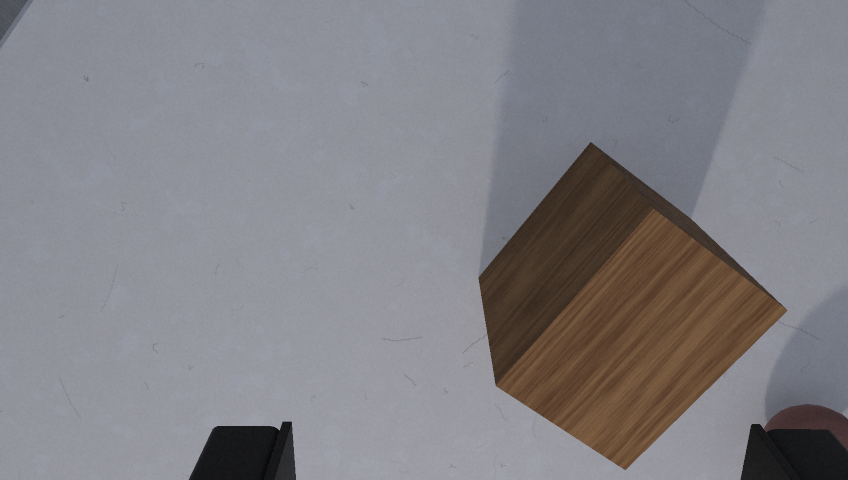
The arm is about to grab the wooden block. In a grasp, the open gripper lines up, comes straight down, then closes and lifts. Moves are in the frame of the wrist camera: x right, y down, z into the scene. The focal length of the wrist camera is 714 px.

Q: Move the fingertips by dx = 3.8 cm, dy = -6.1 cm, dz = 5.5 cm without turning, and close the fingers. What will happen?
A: It slips out as the fingers close.

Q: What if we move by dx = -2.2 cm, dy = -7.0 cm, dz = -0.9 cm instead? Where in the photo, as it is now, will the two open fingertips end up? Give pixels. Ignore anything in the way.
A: [161, 96] and [637, 98]
